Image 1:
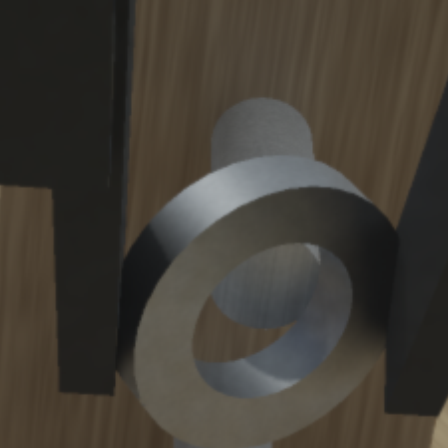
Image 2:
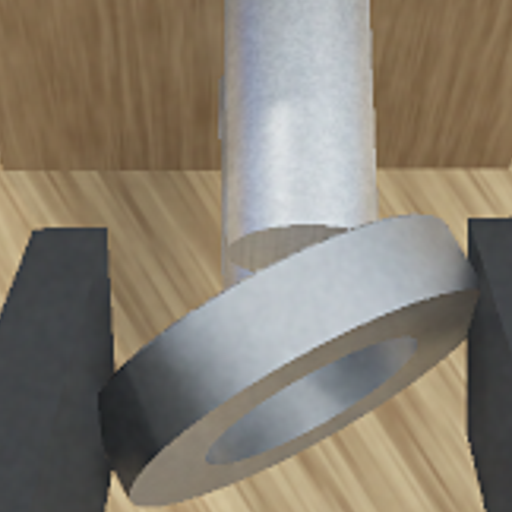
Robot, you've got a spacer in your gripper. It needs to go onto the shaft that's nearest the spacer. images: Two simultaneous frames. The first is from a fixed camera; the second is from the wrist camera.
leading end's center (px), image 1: (242, 287)
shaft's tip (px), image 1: (265, 280)
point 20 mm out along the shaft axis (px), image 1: (268, 376)
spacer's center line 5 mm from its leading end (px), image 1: (263, 311)
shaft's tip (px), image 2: (303, 251)
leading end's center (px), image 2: (269, 326)
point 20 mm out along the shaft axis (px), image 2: (309, 484)
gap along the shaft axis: 8 mm
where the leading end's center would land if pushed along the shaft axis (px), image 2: (267, 238)
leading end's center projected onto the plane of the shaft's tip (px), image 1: (242, 253)
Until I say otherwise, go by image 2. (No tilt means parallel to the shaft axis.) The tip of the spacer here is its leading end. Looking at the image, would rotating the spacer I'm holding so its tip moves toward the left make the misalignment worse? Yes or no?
Yes
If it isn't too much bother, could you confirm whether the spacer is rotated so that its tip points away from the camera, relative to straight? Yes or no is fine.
No
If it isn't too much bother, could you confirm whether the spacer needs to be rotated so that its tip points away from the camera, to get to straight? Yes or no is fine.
Yes
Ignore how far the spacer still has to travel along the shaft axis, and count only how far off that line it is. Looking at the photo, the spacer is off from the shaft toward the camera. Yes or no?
Yes
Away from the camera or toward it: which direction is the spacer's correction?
Away from the camera.
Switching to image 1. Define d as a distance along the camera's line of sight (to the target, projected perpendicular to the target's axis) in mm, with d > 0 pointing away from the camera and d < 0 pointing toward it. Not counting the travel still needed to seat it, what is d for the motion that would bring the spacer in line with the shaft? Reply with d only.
4
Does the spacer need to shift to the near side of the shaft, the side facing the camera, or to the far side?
far
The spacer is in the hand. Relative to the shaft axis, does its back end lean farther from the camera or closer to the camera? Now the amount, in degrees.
farther, 5.3°
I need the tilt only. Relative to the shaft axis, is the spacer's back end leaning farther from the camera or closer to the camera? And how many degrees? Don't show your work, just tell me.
farther, 5.3°
